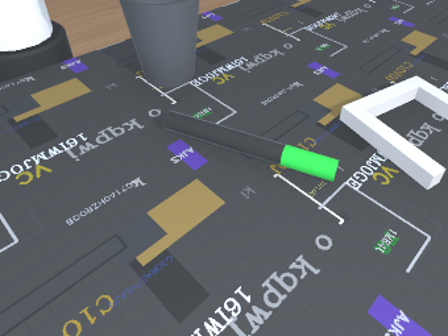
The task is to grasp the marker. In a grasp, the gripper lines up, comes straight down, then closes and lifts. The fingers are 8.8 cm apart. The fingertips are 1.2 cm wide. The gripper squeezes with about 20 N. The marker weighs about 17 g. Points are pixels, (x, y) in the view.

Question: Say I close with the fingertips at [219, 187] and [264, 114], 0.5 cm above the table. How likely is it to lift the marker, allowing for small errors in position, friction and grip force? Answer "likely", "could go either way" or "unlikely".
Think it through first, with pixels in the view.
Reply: Way in: clear.
The fingers overlap it by 1.1 cm from their tips.
Width at the pads: 1.5 cm
Once gripped, the pads press on it head-on.
Weight: about 17 g
Center of mass: [247, 143], 0.2 cm horizontally from the middle of where it's gripped
The pads can hold that.
Answer: likely
